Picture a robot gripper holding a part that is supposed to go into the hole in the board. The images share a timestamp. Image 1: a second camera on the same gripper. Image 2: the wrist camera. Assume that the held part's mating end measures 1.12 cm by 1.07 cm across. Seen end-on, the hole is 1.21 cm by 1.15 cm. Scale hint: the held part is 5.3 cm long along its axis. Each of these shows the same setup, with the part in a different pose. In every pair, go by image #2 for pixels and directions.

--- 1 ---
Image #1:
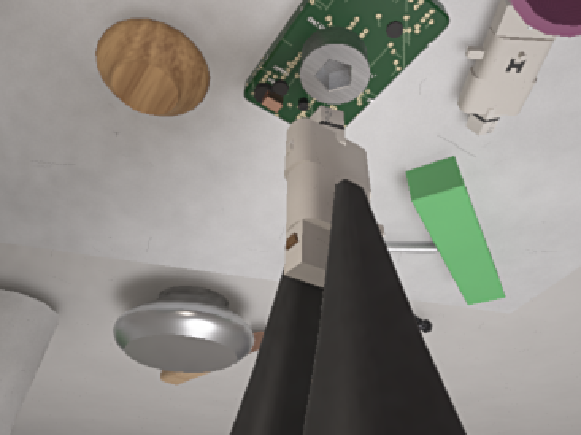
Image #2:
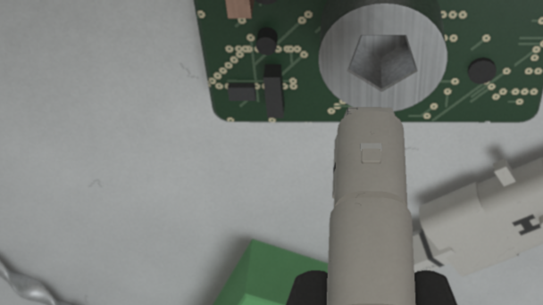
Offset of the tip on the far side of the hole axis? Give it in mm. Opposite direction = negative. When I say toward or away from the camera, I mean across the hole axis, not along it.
-2.0
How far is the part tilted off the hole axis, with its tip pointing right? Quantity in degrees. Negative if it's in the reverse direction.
0
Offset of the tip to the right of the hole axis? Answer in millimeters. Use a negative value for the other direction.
-2.5
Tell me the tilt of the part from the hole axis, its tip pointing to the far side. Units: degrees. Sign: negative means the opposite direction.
-1
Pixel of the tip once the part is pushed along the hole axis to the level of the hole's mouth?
(368, 52)
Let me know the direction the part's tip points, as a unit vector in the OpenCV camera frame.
[0.01, -0.75, 0.66]

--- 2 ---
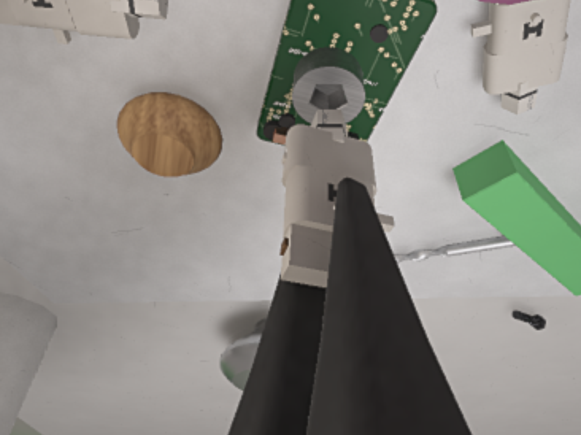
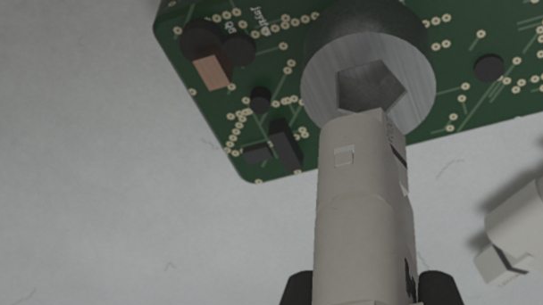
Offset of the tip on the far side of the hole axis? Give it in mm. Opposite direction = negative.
0.0
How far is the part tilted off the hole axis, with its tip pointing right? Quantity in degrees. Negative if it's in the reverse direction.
0
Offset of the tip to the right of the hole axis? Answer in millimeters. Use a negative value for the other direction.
-0.1
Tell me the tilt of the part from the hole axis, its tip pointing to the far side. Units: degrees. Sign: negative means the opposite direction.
0
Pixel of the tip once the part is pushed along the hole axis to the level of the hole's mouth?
(367, 91)
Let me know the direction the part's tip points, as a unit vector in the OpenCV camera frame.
[0.00, -0.73, 0.68]

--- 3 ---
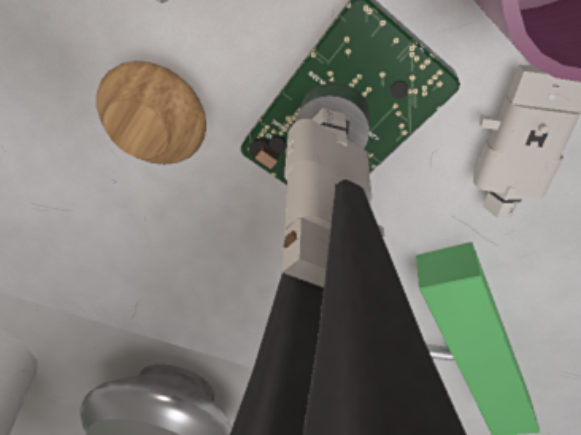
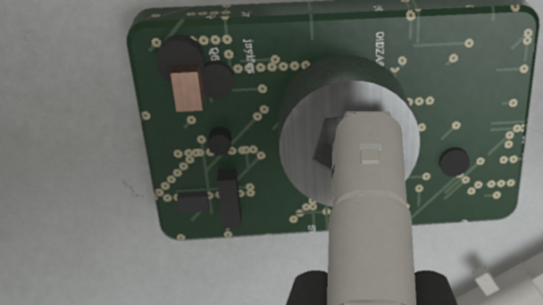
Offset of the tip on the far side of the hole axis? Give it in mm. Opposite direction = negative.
-2.4
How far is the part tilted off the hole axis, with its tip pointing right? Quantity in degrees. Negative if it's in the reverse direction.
8
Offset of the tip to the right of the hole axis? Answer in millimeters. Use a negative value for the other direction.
3.2
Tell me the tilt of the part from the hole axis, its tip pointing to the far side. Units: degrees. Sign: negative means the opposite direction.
-12
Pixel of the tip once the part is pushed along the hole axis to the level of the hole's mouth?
(366, 130)
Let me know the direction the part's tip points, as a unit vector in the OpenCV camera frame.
[0.00, -0.73, 0.68]
